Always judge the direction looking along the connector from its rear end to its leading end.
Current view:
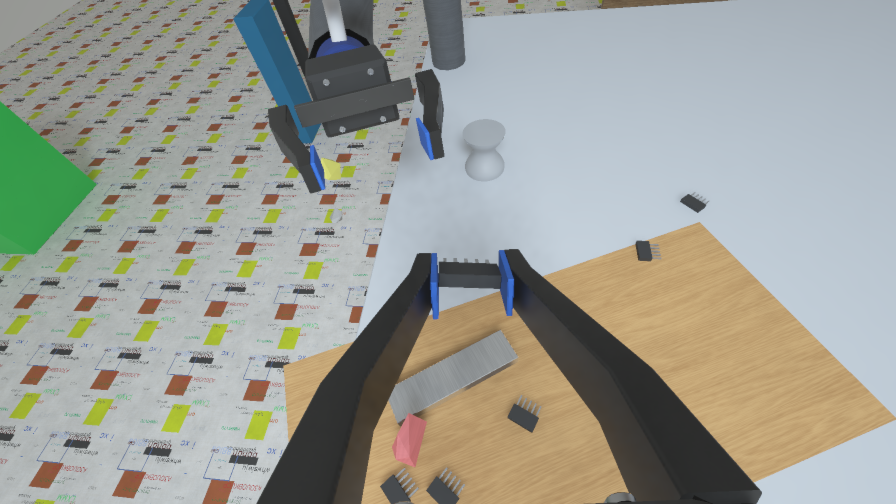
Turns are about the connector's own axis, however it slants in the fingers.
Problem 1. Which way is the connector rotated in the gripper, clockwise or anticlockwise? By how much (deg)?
5° clockwise
